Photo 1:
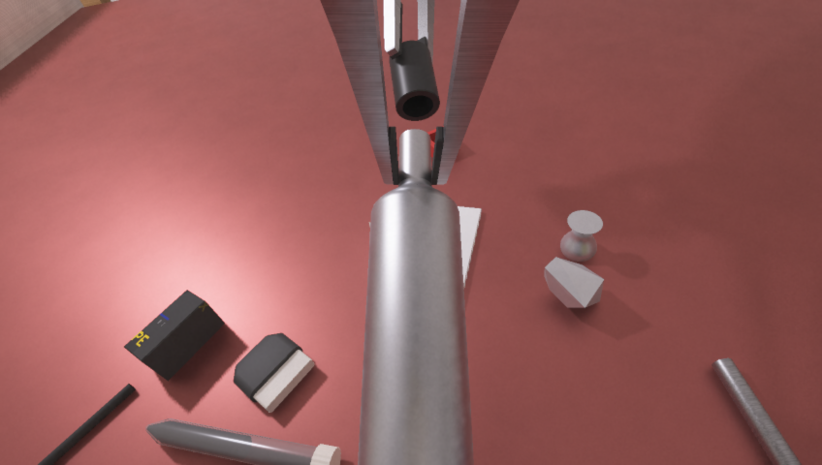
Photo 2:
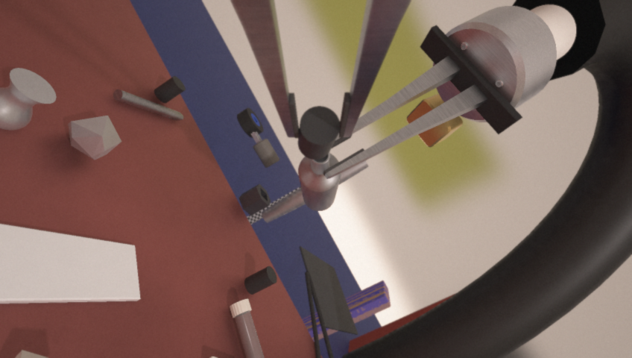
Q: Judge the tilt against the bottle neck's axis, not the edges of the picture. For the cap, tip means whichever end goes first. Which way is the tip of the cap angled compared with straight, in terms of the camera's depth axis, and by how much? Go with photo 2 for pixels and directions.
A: Away from the camera, 5°
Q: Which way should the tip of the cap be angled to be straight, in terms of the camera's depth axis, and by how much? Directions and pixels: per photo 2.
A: Toward the camera, 5°
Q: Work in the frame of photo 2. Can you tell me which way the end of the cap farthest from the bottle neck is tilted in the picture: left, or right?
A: Right
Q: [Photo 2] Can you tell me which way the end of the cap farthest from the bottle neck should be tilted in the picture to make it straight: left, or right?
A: Left
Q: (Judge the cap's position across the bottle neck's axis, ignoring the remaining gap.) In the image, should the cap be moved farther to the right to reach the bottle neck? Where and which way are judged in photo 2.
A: Yes
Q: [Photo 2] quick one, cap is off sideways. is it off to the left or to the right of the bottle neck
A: to the left
